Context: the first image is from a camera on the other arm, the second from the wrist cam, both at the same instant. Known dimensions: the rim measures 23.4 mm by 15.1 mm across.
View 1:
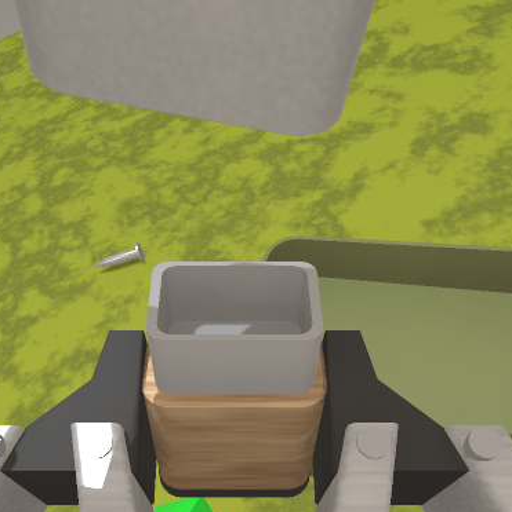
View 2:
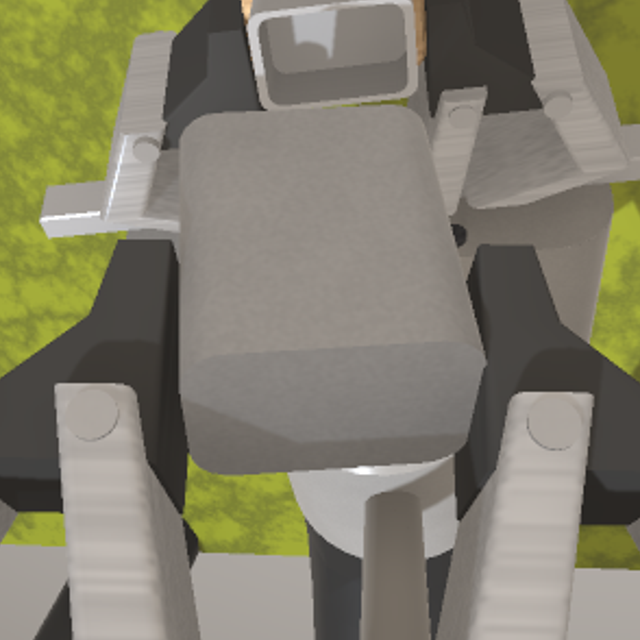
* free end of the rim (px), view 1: [234, 298]
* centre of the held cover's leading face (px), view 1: [197, 44]
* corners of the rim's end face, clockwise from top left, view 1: [153, 261], [315, 261], [324, 339], [144, 339]
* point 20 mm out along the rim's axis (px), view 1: [234, 165]
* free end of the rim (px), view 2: [334, 56]
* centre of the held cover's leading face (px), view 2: [302, 176]
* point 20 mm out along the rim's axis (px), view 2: [332, 122]
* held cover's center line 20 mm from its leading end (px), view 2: [318, 301]
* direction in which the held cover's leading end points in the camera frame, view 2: [-0.08, -0.77, 0.63]
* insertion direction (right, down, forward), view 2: [0.04, -0.66, 0.75]
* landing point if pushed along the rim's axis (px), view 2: [310, 61]
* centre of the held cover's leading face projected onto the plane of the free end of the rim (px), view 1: [209, 299]
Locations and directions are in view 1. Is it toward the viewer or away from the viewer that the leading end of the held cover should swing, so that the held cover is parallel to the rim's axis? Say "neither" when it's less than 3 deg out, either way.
toward
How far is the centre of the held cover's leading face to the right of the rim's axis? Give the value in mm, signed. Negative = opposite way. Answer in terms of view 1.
-3
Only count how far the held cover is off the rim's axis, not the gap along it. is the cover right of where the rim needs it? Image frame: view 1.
no
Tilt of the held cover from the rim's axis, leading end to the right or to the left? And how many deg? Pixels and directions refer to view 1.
5 deg left
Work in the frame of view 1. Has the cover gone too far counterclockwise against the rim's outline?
No
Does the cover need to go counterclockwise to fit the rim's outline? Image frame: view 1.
Yes
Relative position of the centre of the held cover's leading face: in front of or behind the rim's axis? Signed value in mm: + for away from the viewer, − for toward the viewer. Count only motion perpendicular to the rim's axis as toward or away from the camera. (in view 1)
0
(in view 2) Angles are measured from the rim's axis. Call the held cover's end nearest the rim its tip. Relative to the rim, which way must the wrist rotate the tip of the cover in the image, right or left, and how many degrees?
Right, 7 degrees
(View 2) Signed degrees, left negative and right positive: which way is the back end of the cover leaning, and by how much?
+7°
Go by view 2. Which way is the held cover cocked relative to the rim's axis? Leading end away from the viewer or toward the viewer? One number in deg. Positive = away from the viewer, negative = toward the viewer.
-10
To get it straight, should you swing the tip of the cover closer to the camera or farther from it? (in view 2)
farther
